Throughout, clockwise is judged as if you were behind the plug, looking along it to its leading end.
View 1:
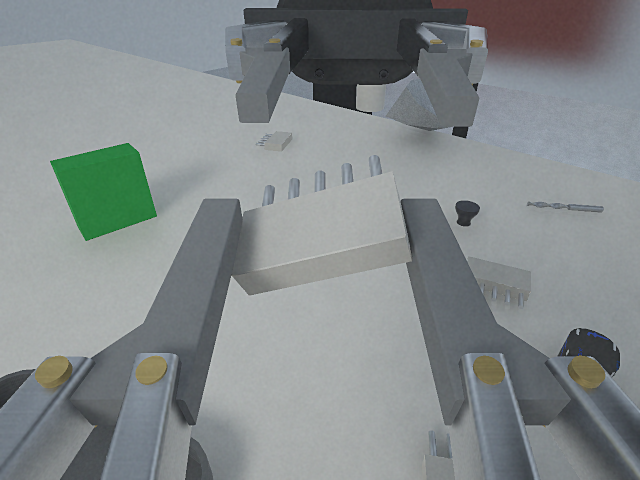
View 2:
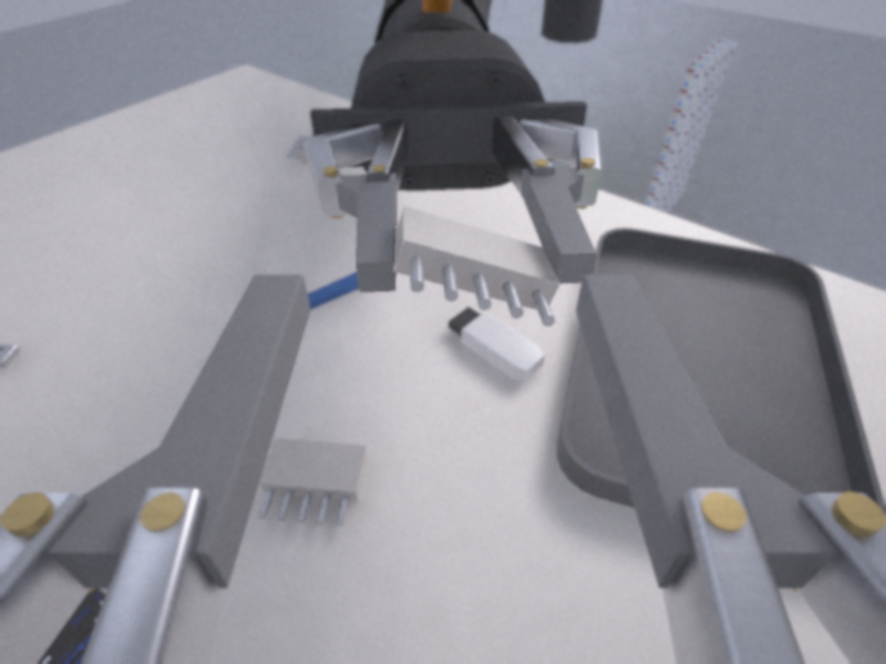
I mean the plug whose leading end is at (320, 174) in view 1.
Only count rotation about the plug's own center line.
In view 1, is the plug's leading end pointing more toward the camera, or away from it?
Away
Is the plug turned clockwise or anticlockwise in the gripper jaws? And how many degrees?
Anticlockwise, 20°
